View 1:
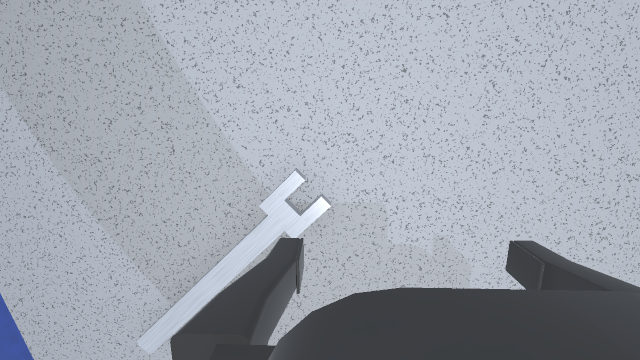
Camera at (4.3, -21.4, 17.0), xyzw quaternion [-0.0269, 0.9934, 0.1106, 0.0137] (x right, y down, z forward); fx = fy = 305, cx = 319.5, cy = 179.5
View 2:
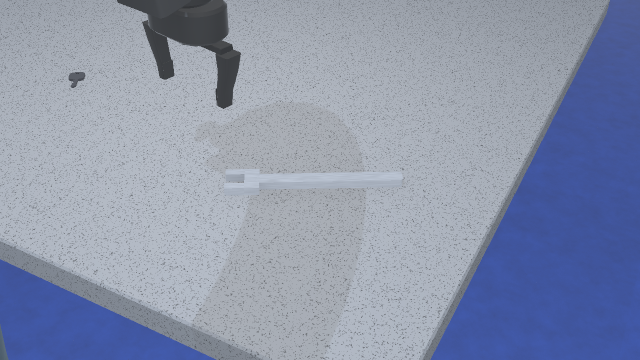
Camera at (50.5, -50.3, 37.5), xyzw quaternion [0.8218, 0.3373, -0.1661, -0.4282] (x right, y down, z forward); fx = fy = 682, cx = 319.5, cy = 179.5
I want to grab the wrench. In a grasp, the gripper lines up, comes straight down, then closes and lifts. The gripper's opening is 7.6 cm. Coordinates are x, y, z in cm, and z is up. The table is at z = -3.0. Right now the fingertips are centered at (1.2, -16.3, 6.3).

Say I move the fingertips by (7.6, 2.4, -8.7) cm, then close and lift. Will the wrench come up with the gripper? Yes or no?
No

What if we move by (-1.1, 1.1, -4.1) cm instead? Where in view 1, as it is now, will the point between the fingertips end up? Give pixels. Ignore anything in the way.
(404, 237)

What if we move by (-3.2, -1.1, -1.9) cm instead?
(471, 213)

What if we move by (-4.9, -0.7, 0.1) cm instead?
(540, 245)

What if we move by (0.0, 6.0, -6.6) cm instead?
(369, 294)
